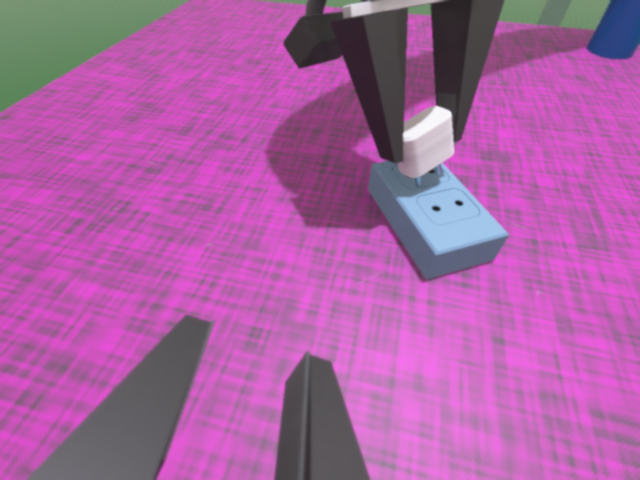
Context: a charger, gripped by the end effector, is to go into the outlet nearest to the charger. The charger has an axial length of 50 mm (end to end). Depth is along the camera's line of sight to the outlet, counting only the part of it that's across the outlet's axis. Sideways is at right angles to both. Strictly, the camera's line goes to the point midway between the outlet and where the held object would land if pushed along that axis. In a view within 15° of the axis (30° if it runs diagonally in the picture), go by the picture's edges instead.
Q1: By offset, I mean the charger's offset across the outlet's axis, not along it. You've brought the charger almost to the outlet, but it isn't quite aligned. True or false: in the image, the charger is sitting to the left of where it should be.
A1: False
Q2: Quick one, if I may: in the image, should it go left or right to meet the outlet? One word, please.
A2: left
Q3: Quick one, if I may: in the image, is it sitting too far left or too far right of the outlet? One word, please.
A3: right
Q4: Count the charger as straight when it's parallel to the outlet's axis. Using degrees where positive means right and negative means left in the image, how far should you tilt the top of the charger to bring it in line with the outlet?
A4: 19°
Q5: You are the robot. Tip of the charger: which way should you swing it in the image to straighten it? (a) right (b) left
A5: b
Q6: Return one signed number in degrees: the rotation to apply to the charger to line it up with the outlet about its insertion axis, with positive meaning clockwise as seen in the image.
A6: 11
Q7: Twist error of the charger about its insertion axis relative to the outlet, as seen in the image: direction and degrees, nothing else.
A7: counterclockwise 11°
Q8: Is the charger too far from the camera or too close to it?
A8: Too close to the camera, by 10.1 mm.
